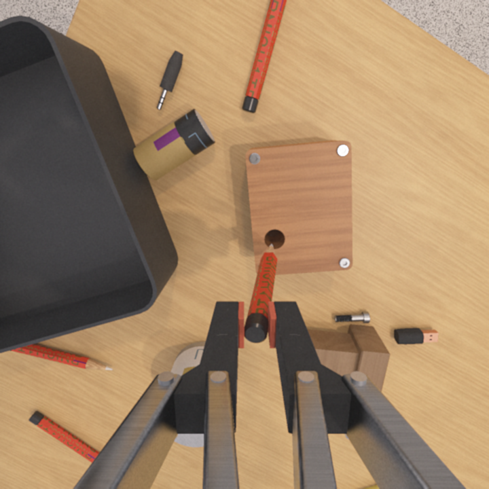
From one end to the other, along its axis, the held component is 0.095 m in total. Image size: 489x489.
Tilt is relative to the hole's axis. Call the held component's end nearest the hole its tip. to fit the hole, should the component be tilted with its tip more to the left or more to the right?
left
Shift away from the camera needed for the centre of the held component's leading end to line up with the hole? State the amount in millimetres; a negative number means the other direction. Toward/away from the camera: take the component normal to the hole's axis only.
-3.1
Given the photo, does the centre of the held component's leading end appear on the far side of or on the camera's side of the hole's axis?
Far side
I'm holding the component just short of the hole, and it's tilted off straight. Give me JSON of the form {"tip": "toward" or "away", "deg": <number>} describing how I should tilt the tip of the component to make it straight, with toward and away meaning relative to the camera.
{"tip": "away", "deg": 6}
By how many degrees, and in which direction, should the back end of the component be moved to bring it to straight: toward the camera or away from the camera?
6°, toward the camera
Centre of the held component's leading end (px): (271,244)
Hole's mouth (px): (274,239)
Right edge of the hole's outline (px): (285,238)
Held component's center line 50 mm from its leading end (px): (264,282)
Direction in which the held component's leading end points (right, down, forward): [0.14, -0.39, 0.91]
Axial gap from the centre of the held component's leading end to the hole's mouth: 1.1 mm
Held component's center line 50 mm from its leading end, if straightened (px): (274,272)
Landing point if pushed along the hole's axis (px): (271,244)
